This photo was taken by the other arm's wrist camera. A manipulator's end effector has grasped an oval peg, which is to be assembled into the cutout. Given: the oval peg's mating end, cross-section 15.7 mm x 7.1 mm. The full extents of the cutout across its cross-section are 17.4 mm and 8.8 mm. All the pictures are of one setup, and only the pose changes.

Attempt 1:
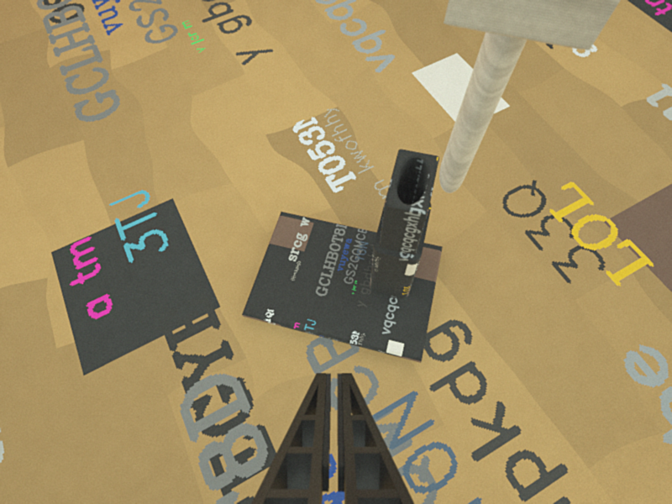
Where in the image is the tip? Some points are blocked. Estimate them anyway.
(453, 169)

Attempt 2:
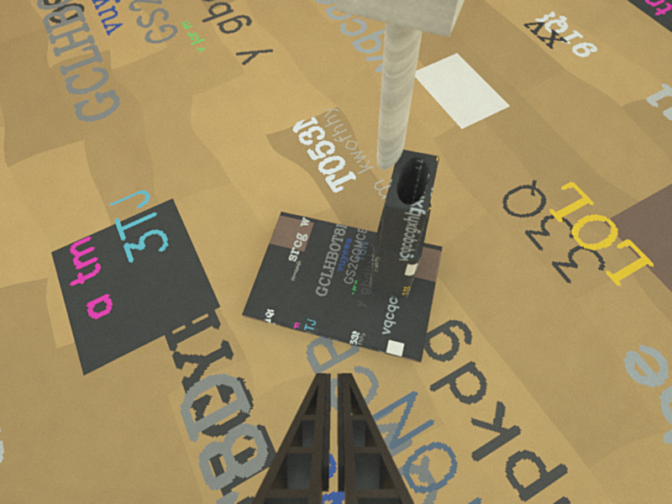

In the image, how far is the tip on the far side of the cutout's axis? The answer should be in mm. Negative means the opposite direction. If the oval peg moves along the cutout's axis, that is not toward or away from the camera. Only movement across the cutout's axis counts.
+8.5

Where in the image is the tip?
(390, 149)

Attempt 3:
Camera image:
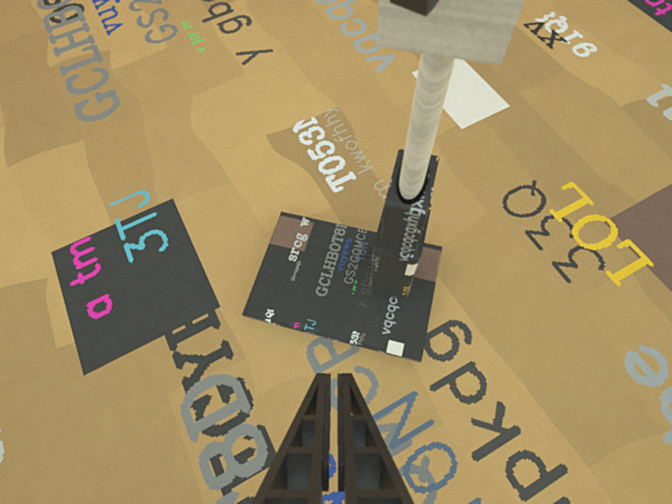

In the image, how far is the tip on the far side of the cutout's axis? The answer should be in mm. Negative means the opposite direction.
+0.5

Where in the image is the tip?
(412, 177)

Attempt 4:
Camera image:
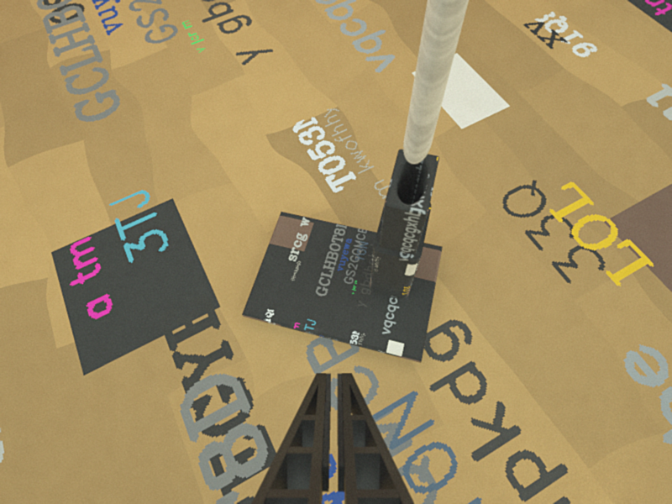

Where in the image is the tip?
(418, 139)

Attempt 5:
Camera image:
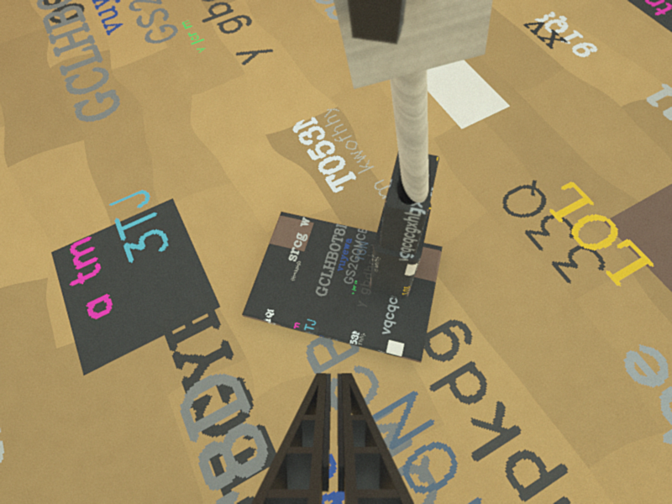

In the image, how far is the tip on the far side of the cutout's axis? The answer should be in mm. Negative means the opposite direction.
-2.1

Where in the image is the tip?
(414, 179)

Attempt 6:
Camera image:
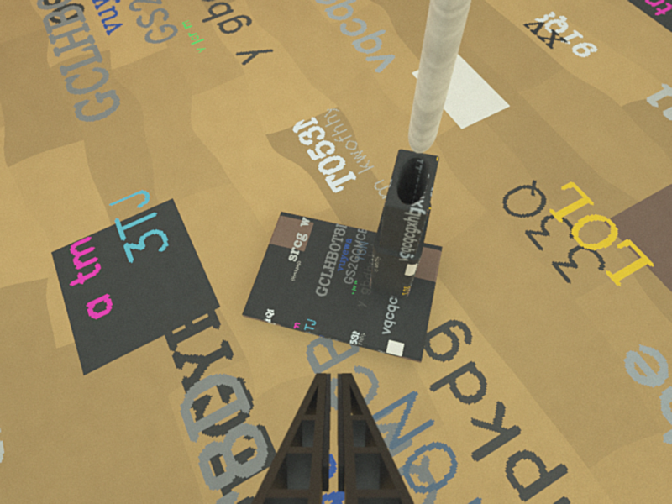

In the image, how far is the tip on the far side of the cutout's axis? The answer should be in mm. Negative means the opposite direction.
0.0

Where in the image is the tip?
(423, 128)

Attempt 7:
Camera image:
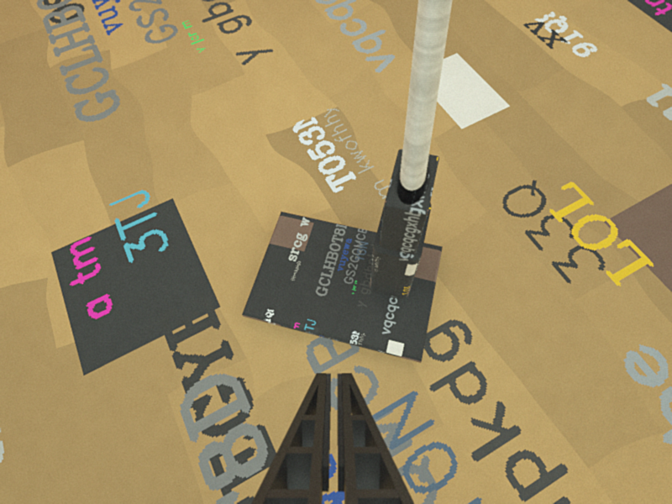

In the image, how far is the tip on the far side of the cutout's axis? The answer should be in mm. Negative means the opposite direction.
-1.6

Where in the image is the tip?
(412, 174)

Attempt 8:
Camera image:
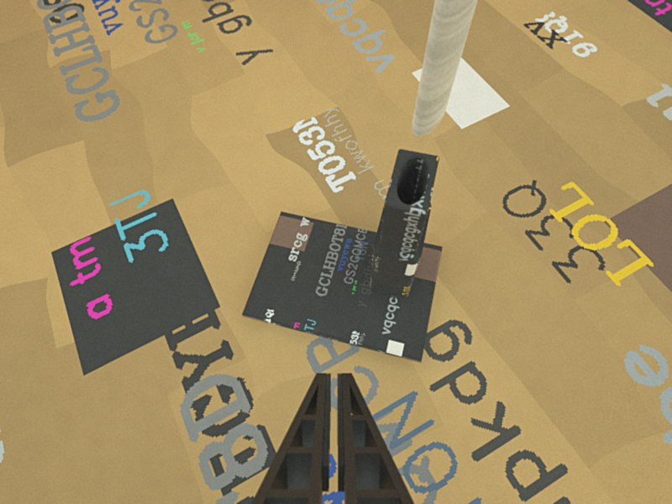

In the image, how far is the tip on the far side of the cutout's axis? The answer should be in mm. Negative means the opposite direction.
+11.0

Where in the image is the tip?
(429, 114)
